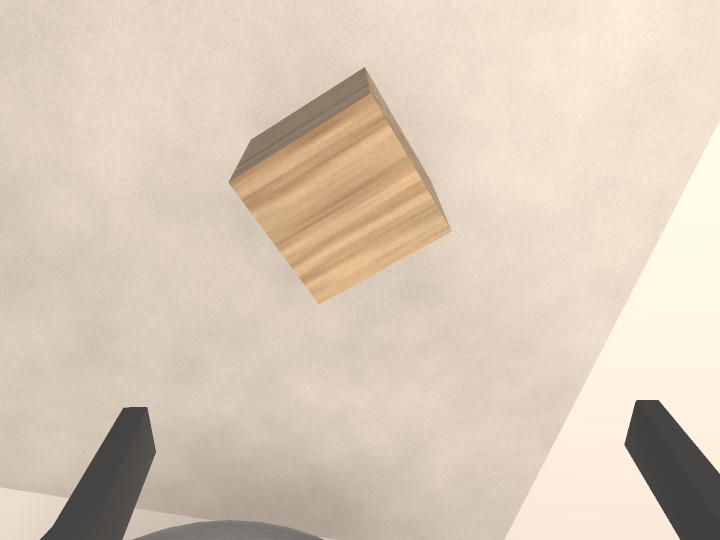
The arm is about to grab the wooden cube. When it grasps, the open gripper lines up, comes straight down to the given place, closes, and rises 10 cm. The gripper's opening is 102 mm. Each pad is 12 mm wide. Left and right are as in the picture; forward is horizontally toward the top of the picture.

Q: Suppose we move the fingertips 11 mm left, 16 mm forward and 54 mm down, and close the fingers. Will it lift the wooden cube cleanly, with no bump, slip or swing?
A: No.

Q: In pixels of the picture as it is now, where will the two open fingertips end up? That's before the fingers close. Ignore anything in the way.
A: [155, 253] and [520, 251]

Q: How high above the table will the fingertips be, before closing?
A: 25 mm

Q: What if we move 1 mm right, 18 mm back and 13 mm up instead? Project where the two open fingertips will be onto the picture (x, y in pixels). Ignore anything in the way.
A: [151, 539] and [642, 530]

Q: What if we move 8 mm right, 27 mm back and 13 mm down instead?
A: [217, 478] and [619, 471]

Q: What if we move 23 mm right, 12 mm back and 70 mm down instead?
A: [290, 308] and [601, 305]
